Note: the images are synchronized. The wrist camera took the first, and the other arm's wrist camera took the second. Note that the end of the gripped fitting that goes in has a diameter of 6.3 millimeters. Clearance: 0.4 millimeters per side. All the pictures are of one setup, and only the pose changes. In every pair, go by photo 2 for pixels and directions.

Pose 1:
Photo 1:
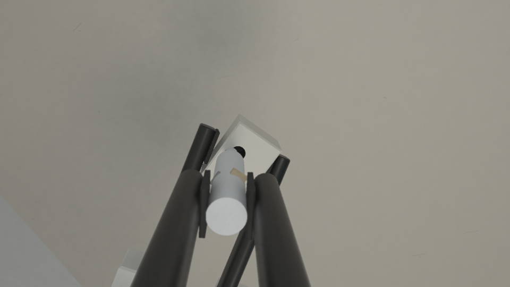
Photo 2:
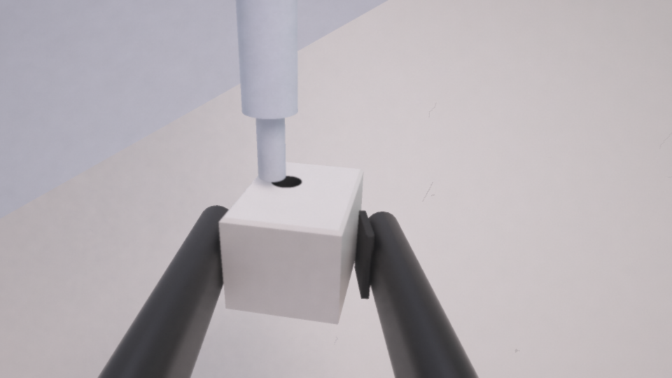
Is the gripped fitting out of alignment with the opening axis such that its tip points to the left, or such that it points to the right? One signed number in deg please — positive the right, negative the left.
0
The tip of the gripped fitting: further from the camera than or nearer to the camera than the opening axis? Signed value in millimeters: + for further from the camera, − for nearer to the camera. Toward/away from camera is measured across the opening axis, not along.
-0.9
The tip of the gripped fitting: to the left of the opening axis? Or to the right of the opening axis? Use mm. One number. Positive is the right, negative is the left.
-3.3
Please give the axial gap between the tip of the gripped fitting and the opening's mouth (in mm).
1.7 mm

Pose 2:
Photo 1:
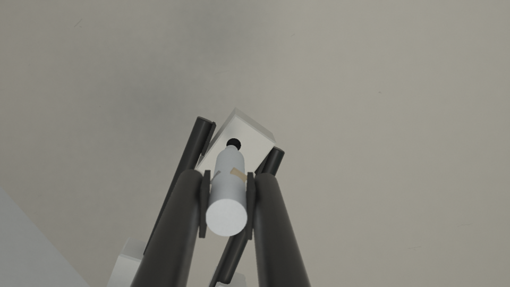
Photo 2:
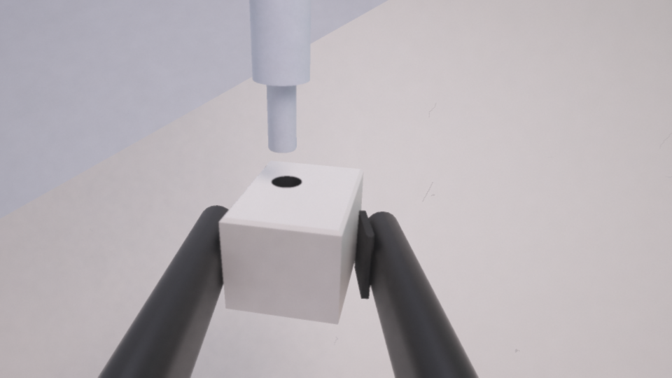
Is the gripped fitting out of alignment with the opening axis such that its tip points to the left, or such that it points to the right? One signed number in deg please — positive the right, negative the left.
0
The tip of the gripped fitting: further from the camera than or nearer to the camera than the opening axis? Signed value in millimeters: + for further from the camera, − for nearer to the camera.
-1.0
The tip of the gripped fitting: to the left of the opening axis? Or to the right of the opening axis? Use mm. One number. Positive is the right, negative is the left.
-0.9
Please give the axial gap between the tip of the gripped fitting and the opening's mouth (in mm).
8.6 mm
